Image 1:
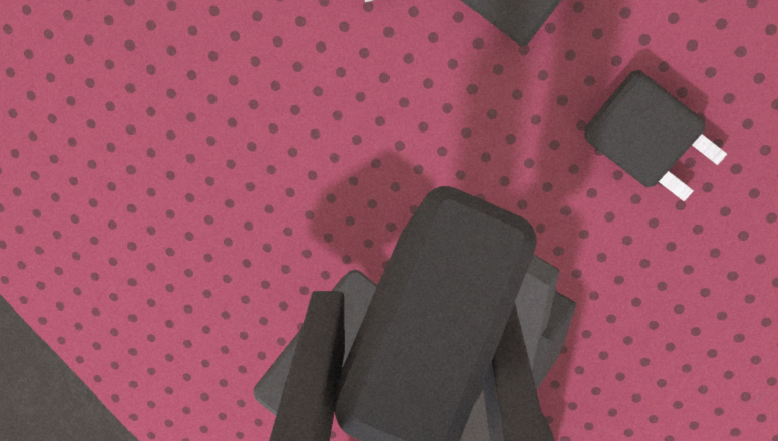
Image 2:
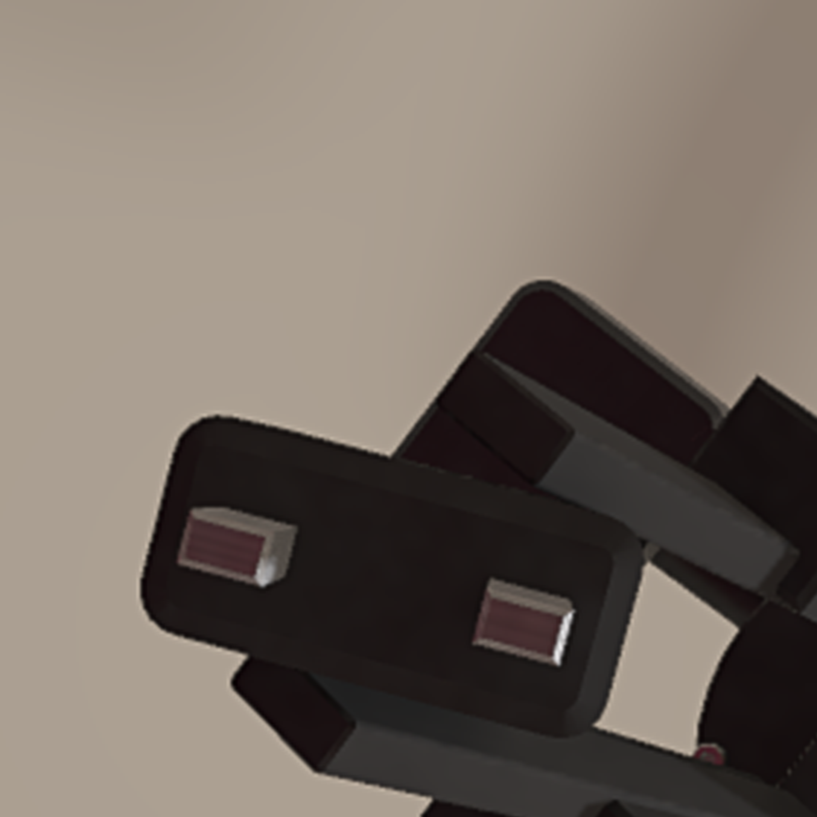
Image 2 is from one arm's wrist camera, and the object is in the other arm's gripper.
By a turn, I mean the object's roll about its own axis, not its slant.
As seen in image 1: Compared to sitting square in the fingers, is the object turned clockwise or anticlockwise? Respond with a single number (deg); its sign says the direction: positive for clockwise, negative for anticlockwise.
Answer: 22
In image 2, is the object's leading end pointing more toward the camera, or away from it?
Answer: toward
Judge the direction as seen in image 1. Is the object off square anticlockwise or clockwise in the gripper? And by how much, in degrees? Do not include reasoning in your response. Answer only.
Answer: 22 degrees clockwise
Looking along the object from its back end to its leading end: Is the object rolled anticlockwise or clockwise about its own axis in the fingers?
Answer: clockwise
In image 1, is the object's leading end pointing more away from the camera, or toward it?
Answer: away
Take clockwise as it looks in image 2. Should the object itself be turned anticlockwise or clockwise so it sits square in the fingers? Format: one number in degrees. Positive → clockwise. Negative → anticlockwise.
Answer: 22
